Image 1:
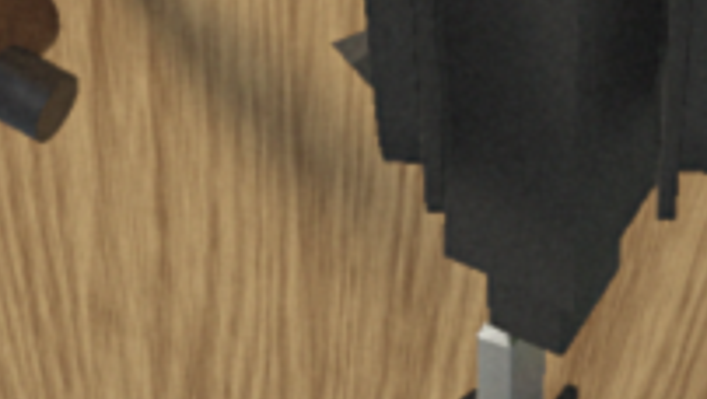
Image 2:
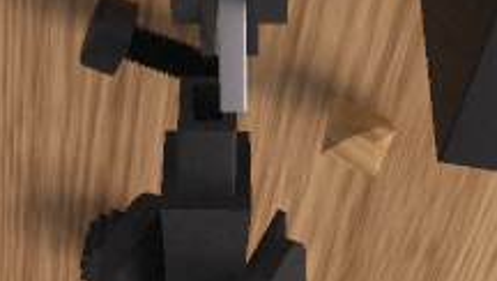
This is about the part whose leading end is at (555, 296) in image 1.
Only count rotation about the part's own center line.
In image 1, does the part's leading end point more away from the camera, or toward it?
away

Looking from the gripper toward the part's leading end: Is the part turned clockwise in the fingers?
yes
